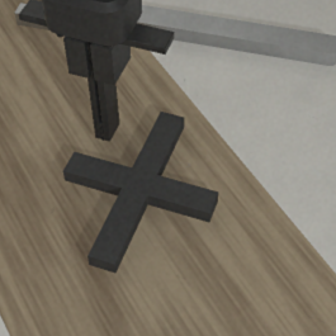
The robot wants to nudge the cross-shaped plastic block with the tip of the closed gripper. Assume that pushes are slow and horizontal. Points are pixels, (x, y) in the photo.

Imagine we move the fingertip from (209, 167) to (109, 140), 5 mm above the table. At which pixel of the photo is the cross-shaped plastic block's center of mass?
(139, 186)

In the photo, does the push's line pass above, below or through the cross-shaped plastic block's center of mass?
Above it

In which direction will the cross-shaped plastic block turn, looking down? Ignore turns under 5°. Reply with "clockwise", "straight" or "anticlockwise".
anticlockwise
